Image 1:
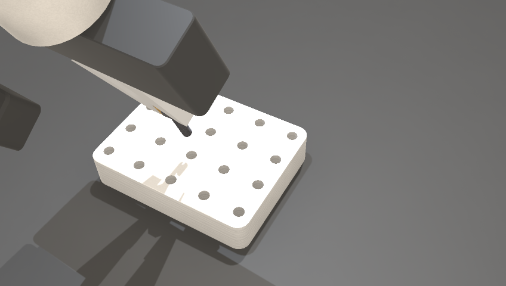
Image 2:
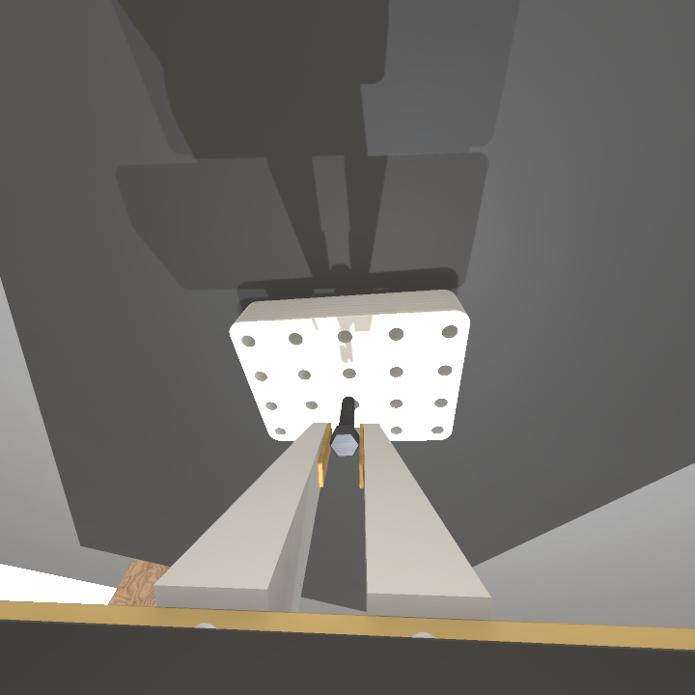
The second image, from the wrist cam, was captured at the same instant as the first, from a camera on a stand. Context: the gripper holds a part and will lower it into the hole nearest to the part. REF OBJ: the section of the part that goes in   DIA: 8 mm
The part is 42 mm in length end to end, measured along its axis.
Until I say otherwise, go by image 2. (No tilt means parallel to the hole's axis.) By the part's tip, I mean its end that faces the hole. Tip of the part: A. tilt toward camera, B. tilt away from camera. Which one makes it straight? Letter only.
A
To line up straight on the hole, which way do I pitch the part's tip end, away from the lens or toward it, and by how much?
Toward the lens, 19°
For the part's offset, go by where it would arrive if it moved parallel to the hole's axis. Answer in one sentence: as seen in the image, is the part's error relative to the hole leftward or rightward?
Its error is rightward.
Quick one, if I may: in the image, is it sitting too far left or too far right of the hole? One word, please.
right
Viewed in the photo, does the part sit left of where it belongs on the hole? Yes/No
No
